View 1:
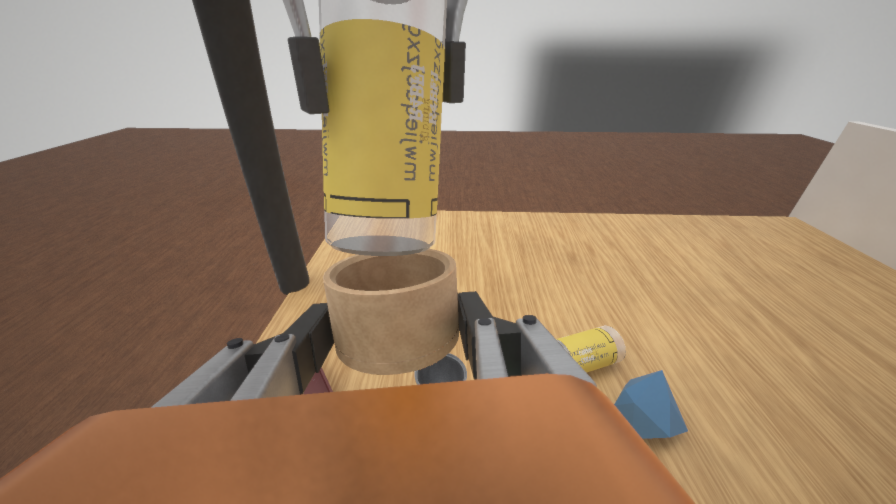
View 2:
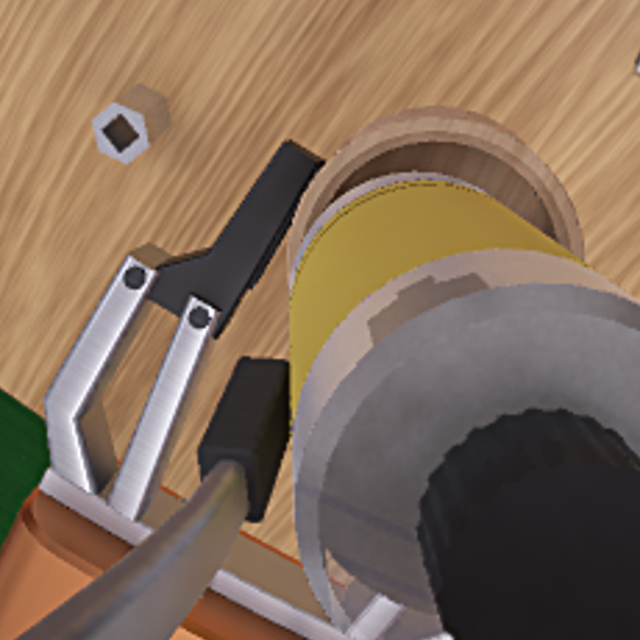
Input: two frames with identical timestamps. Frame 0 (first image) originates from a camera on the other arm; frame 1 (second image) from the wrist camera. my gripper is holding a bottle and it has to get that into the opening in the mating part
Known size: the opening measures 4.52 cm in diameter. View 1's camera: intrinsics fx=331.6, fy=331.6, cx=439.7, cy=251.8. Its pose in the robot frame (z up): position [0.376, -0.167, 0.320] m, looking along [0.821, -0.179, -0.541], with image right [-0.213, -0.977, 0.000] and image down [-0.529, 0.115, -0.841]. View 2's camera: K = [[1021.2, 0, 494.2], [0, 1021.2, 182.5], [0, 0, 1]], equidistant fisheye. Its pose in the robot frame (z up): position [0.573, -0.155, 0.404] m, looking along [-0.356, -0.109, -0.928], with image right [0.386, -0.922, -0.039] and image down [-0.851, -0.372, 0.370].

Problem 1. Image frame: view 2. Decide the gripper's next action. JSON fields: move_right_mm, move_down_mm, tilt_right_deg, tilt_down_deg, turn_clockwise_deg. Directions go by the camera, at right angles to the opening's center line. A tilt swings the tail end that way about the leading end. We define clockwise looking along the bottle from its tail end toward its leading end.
{"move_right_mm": 3.9, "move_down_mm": -2.2, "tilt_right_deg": -8, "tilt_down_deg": 0, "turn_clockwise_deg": 0}
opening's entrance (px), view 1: [390, 266]
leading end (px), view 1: [381, 244]
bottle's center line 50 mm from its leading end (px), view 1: [383, 108]
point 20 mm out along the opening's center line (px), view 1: [385, 219]
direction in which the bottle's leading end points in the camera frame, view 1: [-0.05, 0.97, 0.23]
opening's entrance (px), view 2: [436, 267]
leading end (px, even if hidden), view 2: [413, 293]
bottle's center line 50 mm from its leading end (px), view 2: [463, 386]
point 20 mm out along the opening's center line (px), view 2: [437, 293]
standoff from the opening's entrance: 10.8 mm
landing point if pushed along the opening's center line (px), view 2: [414, 279]
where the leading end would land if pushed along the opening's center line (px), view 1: [384, 269]

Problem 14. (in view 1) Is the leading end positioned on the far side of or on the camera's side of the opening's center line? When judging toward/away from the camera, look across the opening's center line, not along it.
camera's side

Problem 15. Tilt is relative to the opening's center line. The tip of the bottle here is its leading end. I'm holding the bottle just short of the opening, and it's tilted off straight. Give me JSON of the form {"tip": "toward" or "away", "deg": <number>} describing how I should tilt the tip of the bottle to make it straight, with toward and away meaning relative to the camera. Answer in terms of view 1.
{"tip": "away", "deg": 3}

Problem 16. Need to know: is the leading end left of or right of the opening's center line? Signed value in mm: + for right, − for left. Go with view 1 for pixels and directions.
-2.7

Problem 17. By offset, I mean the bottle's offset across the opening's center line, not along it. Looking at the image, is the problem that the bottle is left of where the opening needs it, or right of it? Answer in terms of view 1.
It's left of it.
